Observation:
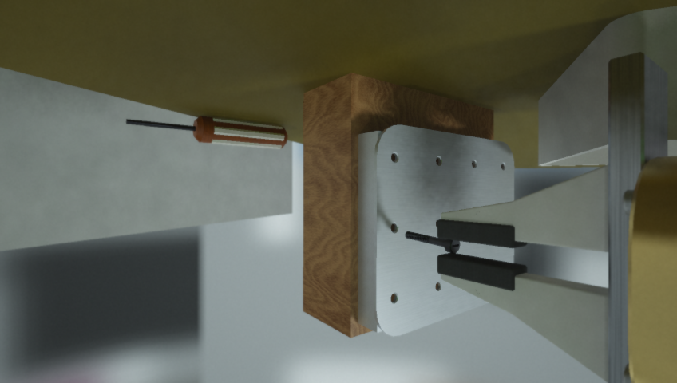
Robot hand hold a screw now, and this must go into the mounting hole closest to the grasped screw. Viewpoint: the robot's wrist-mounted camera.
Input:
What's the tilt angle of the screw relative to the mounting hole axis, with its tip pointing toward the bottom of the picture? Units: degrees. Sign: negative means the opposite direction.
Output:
-3
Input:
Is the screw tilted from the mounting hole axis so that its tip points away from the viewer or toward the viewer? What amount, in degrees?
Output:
0°
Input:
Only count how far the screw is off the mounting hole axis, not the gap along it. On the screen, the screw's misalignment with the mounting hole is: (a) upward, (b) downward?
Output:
(b) downward
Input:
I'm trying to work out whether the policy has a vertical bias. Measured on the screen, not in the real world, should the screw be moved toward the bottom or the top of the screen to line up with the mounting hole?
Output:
Top
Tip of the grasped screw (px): (407, 234)
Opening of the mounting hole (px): (394, 227)
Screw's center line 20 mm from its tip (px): (449, 244)
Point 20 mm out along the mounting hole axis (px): (433, 232)
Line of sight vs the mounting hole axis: 46°
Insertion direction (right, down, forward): [-0.60, 0.00, 0.80]
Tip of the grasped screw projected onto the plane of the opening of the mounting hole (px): (394, 232)
